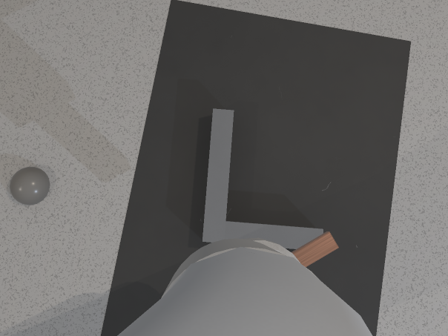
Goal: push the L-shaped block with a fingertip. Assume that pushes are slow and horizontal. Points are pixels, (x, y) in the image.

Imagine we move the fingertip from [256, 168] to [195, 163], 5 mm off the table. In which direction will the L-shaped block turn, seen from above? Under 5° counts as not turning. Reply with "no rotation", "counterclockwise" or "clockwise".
counterclockwise
